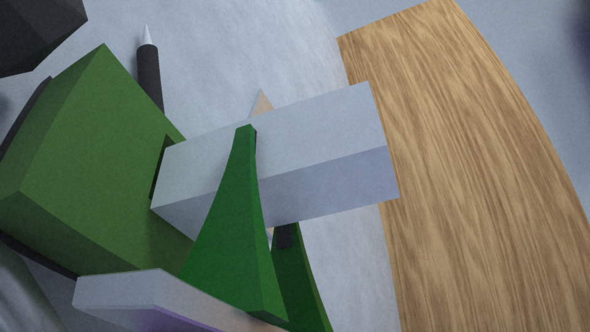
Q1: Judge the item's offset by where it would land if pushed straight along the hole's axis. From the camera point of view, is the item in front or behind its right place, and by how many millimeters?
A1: In front, 6 mm
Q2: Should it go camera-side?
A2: No.
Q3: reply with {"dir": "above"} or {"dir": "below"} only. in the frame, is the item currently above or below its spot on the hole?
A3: {"dir": "below"}
